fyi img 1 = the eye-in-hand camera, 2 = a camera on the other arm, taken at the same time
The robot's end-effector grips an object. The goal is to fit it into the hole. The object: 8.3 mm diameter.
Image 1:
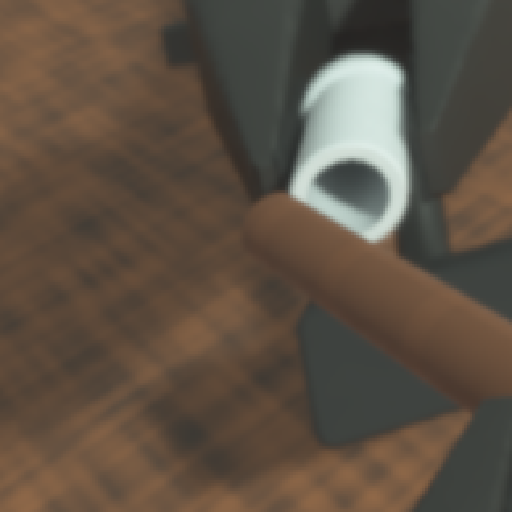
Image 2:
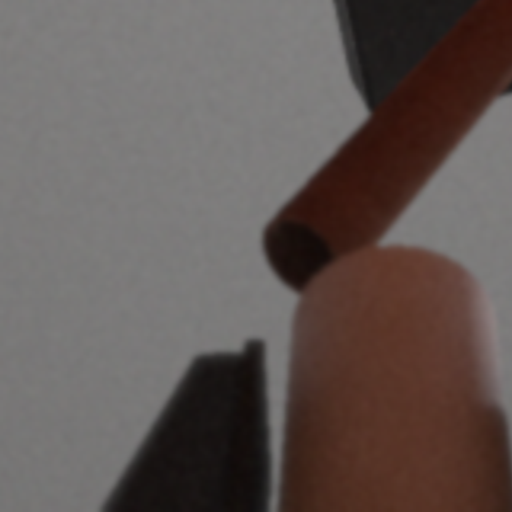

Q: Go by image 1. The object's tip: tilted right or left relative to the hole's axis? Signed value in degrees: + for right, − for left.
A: -29

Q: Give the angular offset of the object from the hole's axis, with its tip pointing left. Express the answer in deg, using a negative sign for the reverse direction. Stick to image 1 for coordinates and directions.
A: 29

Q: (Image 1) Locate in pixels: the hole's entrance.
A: [348, 197]

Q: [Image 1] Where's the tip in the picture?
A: [274, 226]

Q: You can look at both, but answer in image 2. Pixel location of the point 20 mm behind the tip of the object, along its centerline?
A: [415, 129]

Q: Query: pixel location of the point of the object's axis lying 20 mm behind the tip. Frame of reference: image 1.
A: [353, 278]

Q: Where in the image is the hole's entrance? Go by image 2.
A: [393, 326]

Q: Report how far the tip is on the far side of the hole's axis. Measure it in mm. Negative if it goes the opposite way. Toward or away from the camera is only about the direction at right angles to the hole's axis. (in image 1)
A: -1

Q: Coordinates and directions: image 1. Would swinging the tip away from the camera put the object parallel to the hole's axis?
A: no

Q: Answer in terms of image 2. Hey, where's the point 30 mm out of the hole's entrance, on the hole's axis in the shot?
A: [388, 101]

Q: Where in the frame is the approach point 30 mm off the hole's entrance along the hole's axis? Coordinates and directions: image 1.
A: [334, 310]

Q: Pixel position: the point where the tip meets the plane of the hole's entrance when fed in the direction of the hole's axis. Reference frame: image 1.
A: [285, 186]

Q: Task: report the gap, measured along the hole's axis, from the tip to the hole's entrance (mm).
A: 12

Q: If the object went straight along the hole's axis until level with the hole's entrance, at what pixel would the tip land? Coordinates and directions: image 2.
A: [293, 367]

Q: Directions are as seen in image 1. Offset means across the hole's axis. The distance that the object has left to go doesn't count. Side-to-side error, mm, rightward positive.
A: -8 mm

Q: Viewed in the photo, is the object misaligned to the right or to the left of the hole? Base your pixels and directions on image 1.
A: Left

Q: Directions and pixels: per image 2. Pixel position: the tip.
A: [301, 258]

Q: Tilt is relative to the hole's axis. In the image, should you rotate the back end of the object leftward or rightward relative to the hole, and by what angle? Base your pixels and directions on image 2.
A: Leftward, 30°

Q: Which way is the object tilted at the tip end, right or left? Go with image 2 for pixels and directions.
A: Left
